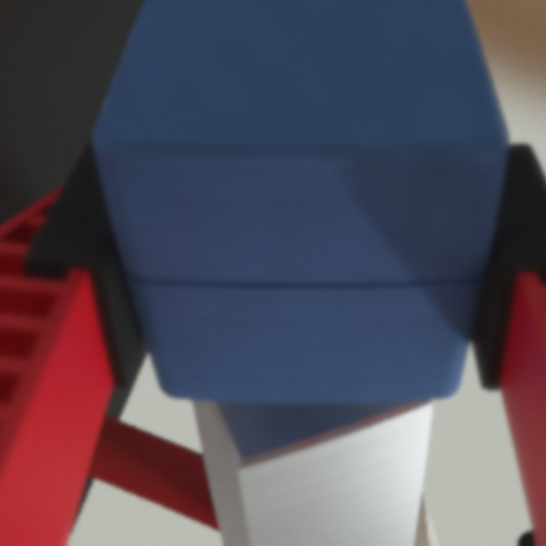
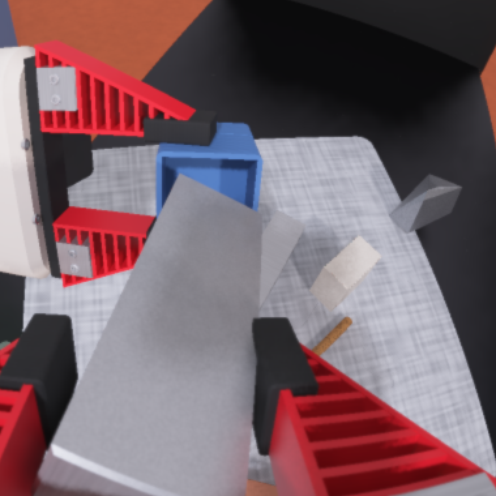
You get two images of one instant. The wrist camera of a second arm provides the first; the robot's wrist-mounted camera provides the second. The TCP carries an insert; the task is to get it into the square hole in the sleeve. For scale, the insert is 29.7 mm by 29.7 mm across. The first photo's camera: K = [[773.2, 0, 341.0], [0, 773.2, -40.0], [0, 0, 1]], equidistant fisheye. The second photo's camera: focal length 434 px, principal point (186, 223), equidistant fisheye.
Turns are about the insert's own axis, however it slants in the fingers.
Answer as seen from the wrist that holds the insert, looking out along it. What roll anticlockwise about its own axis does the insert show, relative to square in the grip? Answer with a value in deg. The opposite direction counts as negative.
-23

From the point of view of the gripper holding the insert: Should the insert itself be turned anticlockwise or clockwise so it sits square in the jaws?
anticlockwise

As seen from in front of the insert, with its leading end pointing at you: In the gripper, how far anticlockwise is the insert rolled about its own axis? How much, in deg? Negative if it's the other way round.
23

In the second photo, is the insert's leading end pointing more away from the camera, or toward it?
away

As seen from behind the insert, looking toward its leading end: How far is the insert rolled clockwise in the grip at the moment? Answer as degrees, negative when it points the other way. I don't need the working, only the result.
23
